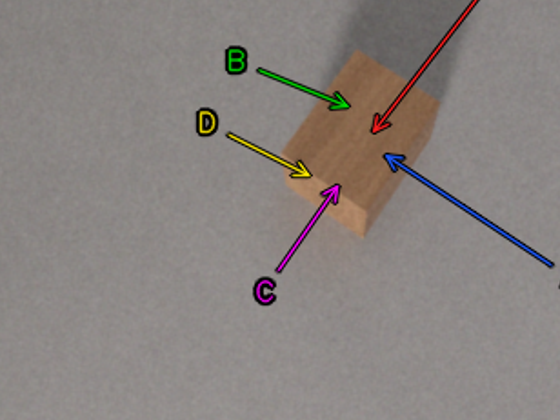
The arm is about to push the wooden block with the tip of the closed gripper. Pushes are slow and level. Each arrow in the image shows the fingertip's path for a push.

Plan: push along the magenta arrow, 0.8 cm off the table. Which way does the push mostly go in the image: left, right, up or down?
up

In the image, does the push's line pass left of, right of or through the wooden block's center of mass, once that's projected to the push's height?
Through it

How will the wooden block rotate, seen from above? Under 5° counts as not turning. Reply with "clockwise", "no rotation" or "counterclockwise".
no rotation
